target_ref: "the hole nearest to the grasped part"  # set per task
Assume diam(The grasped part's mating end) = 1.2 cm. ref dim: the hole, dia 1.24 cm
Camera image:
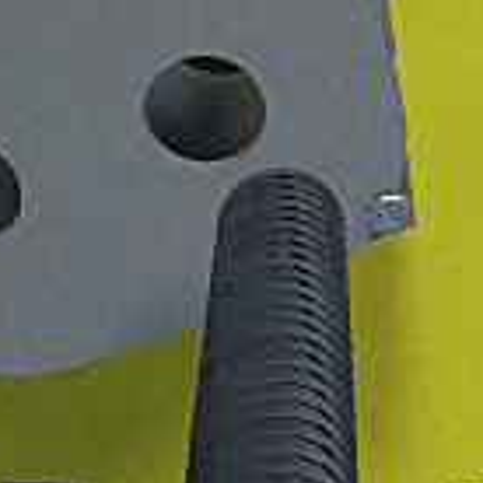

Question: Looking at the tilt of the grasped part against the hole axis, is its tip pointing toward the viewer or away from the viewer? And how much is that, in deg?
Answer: 0°
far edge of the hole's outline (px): [198, 171]
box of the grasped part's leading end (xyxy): [218, 166, 345, 283]
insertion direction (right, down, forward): [-0.04, -0.24, 0.97]

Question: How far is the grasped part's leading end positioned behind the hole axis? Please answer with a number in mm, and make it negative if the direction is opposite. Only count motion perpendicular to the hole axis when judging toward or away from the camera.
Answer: +3

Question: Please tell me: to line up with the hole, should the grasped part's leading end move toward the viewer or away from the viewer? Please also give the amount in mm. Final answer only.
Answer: 3 mm toward
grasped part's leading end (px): [281, 225]
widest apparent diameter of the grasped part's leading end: 127 px
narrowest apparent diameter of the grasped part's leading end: 116 px
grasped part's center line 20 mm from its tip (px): [277, 336]
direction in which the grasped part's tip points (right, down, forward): [-0.04, -0.24, 0.97]

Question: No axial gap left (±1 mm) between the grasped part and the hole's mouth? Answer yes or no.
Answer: no
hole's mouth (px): [204, 114]
